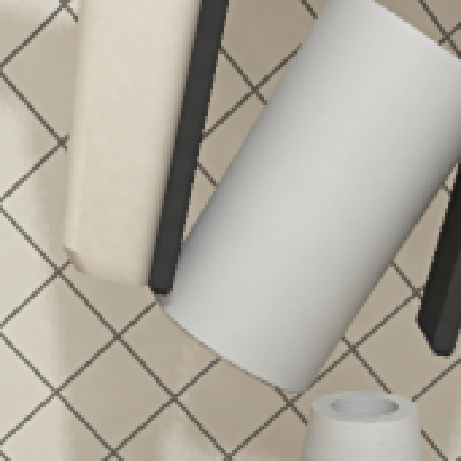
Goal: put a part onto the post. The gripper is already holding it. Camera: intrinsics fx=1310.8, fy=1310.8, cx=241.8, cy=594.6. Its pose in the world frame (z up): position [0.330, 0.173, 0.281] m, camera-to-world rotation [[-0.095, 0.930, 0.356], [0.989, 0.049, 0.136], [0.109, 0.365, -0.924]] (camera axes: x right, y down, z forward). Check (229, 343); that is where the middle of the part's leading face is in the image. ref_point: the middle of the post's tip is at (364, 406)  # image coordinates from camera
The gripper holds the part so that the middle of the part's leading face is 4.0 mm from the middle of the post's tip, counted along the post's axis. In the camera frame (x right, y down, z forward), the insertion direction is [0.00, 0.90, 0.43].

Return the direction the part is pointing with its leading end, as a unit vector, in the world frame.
[0.89, -0.44, -0.09]
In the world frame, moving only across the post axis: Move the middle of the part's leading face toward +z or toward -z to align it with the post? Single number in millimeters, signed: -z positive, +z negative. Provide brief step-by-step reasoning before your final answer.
Move to the right ≈ 10.5 mm, along [-0.09, 0.98, 0.15]
Move away from the viewer ≈ -2.9 mm, along [-0.08, 0.14, -0.99]
z: 10.5 × 0.15 + -2.9 × -0.99 = 4.4 mm
=> -4.4
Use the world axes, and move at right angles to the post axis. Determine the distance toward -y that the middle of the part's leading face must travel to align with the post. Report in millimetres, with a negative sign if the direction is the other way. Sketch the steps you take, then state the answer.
Move to the right ≈ 10.5 mm, along [-0.09, 0.98, 0.15]
Move away from the viewer ≈ -2.9 mm, along [-0.08, 0.14, -0.99]
y: 10.5 × 0.98 + -2.9 × 0.14 = 9.9 mm
=> -9.9
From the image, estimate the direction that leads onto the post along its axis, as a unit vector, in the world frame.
[0.99, 0.10, -0.07]
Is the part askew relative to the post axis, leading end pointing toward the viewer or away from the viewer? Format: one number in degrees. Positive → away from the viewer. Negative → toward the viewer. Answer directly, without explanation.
-4
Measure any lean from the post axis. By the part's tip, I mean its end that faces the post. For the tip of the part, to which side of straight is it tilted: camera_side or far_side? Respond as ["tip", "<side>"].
["tip", "camera_side"]
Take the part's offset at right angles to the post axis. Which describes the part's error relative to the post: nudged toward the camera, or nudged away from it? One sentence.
It's nudged away from the camera.
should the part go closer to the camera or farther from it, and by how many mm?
closer to the camera, 2.9 mm
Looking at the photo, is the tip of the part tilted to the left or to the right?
To the left.
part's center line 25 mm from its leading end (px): (414, 49)
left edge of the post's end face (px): (311, 405)
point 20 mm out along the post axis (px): (376, 132)
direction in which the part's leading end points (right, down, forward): [-0.53, 0.78, 0.34]
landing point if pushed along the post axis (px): (230, 393)
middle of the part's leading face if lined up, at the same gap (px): (366, 355)
